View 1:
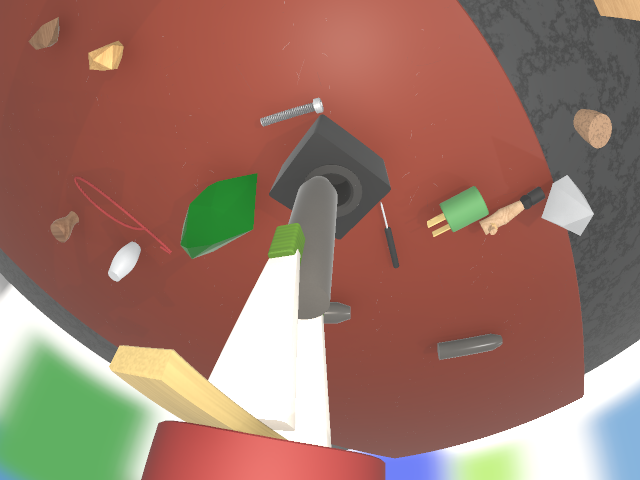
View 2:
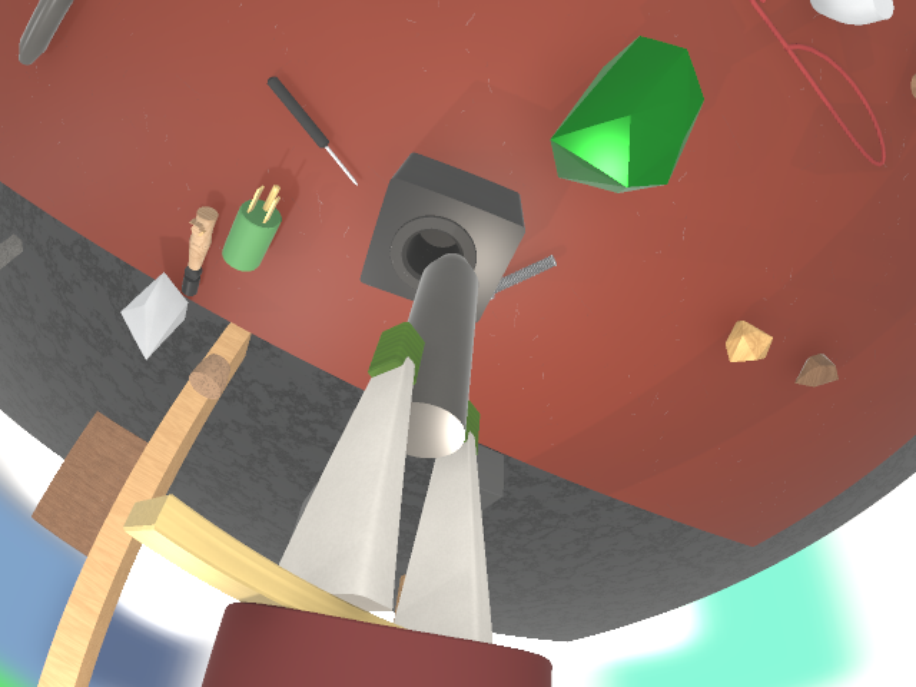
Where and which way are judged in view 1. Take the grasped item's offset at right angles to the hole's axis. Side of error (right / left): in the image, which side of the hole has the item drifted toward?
Left
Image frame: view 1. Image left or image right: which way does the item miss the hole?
Image left
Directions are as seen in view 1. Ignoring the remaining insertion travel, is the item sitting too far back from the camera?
No.
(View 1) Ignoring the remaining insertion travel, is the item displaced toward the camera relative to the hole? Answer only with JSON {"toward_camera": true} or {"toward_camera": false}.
{"toward_camera": true}
